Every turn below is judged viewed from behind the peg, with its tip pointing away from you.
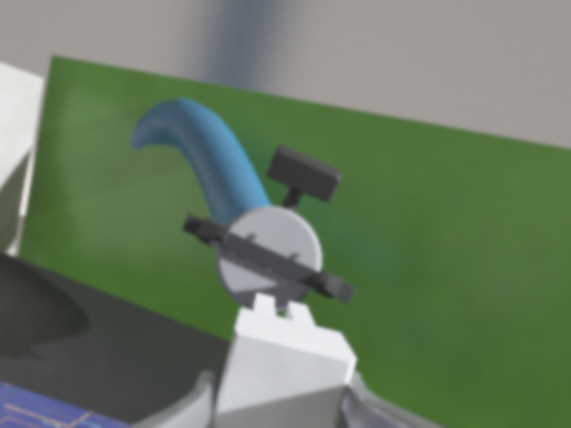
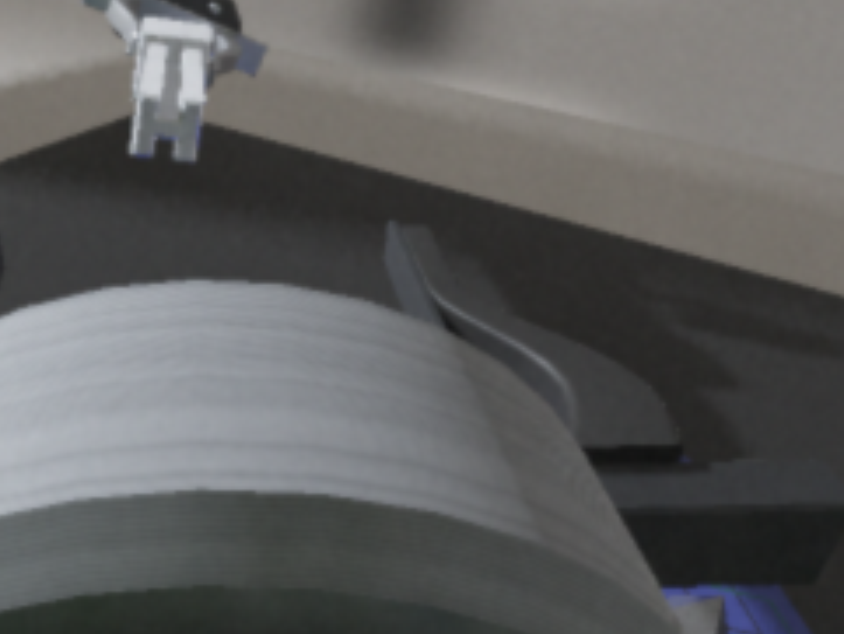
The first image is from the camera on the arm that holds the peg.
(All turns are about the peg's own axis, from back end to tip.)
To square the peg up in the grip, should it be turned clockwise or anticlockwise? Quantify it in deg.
15 deg anticlockwise
